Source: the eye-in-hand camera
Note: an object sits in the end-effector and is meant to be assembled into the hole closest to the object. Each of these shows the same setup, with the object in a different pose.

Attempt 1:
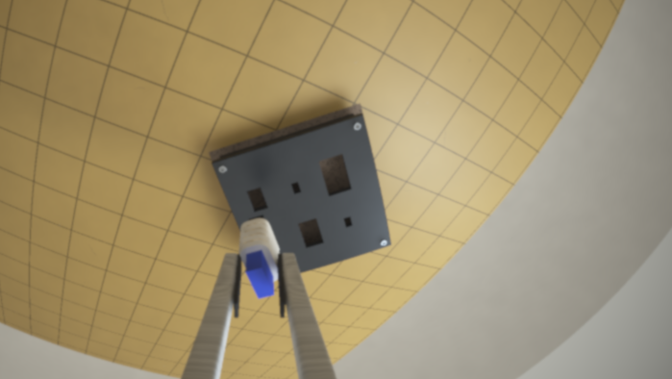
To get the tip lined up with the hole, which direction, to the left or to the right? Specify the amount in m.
0.0022 m left
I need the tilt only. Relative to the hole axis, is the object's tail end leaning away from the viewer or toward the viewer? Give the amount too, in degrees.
0 degrees
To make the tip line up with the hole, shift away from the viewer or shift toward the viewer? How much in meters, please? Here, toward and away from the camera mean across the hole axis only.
0.0009 m away
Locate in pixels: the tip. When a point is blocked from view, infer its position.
[260, 225]

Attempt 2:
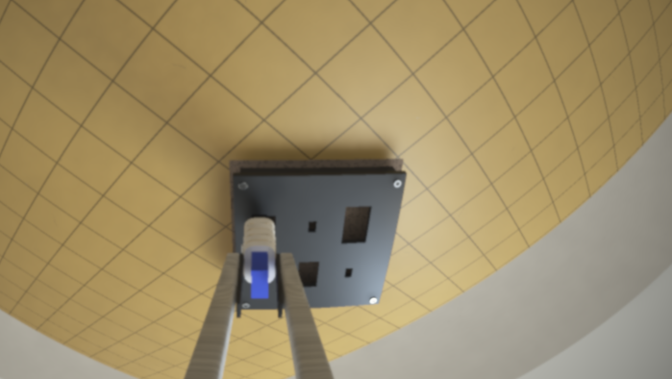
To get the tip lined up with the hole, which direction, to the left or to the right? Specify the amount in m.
0.0043 m right
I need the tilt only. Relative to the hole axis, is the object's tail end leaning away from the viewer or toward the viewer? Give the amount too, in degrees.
1 degree away
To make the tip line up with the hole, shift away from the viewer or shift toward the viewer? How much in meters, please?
0.0045 m away
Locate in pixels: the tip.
[259, 223]

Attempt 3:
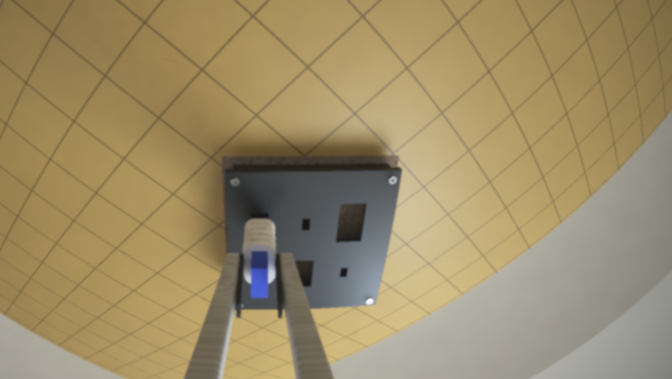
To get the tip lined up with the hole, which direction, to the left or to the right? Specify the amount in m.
0.0000 m
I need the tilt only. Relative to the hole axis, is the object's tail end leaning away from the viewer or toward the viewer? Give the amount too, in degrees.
0 degrees
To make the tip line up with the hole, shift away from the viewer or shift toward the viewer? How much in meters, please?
0.0000 m
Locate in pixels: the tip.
[259, 225]

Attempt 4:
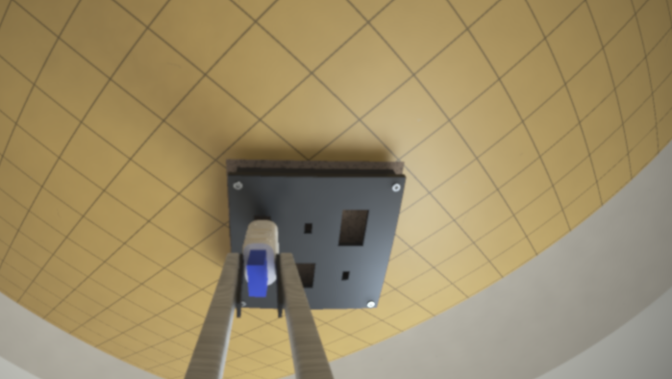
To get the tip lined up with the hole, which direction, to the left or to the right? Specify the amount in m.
0.0020 m left
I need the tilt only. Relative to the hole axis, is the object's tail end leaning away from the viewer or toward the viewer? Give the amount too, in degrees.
7 degrees toward
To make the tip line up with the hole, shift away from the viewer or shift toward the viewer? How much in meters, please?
0.0002 m toward
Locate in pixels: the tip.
[265, 229]

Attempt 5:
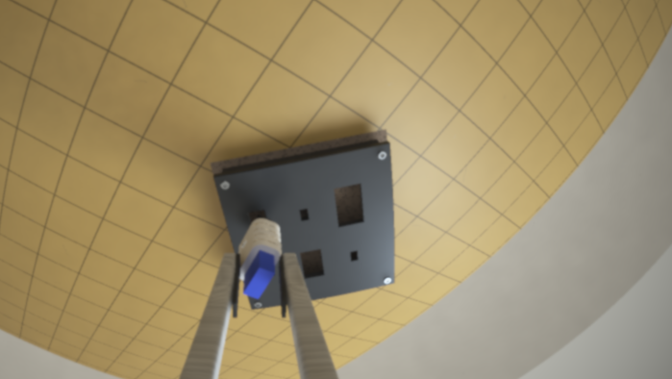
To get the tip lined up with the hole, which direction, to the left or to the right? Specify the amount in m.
0.0001 m left
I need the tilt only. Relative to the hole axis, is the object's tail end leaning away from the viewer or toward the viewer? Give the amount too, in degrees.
0 degrees
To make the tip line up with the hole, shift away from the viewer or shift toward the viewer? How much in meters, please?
0.0000 m
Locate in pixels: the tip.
[259, 225]

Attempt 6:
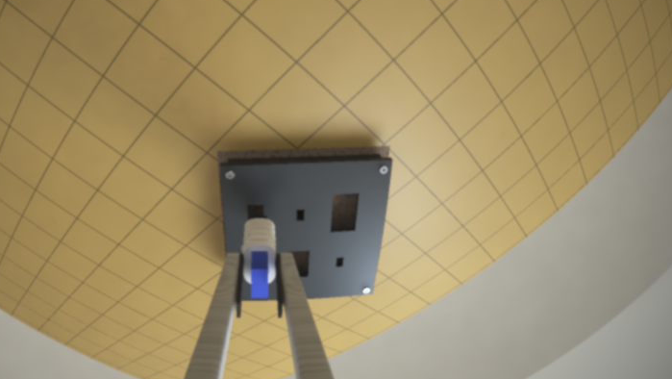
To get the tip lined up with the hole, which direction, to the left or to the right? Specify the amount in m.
0.0023 m left
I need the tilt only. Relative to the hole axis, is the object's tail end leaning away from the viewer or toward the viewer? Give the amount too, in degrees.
0 degrees
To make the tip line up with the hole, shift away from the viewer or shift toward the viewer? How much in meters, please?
0.0007 m toward
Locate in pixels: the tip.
[259, 225]

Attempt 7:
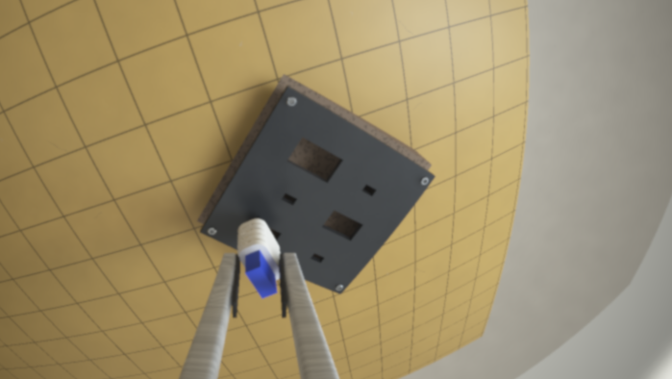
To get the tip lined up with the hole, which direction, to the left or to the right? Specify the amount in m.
0.0038 m right
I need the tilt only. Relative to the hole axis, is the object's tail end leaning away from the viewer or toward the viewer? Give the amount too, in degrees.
1 degree toward
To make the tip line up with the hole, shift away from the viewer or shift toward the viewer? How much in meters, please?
0.0059 m away
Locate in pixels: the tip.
[258, 226]

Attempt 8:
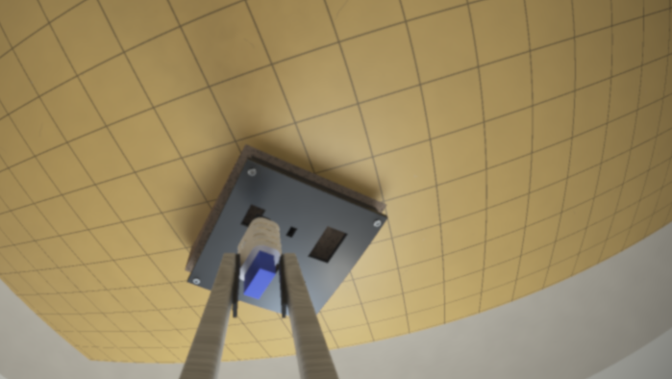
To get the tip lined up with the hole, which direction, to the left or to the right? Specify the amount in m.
0.0029 m left
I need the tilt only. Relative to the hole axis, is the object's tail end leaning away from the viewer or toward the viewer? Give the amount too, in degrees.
1 degree away
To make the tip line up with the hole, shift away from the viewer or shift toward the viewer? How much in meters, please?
0.0044 m away
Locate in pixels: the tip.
[257, 223]
